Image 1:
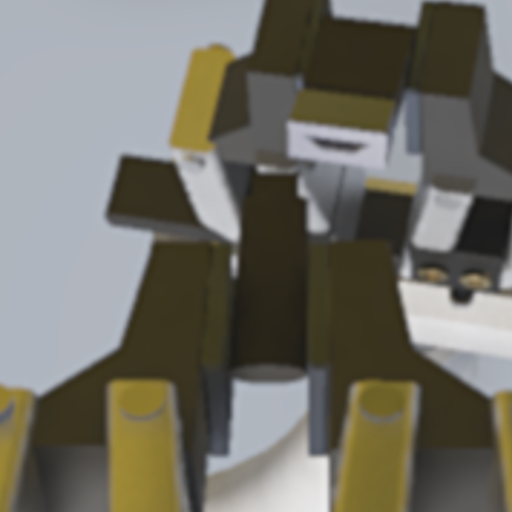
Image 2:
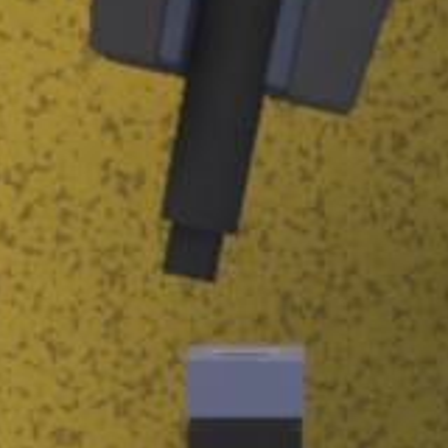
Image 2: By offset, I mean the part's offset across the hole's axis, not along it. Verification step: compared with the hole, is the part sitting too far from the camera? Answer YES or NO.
YES
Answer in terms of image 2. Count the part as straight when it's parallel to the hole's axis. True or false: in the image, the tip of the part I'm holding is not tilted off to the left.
False
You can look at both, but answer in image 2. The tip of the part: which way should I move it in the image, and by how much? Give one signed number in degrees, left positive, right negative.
-13°
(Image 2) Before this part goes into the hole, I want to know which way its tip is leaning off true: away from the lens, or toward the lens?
Toward the lens
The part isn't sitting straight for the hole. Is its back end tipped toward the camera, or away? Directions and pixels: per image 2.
Away
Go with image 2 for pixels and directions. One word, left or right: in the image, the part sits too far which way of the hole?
left
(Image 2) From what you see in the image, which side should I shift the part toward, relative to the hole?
The right
